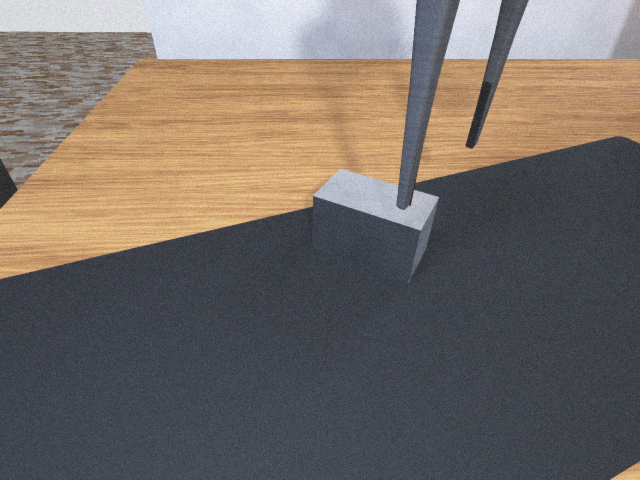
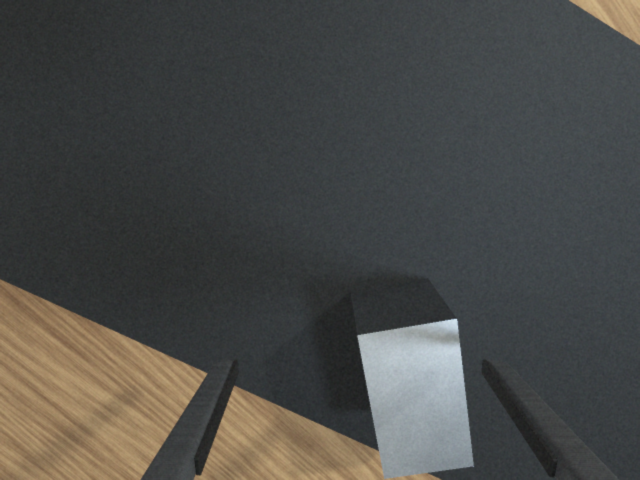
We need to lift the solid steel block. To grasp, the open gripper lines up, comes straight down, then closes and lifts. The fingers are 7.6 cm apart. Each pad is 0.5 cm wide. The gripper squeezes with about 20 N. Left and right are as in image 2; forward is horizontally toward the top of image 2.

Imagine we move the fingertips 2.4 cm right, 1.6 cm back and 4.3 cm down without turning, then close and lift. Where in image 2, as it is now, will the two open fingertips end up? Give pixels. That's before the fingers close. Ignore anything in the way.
[317, 341] and [494, 341]

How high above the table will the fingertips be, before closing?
1.1 cm

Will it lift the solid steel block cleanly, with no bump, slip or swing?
Yes

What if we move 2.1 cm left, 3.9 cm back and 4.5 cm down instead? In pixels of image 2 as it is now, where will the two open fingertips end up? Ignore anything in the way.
[217, 384] and [385, 384]

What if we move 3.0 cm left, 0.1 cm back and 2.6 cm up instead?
[96, 429] and [399, 430]

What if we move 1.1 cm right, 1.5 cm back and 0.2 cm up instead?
[275, 411] and [514, 411]

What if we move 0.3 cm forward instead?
[238, 358] and [482, 358]
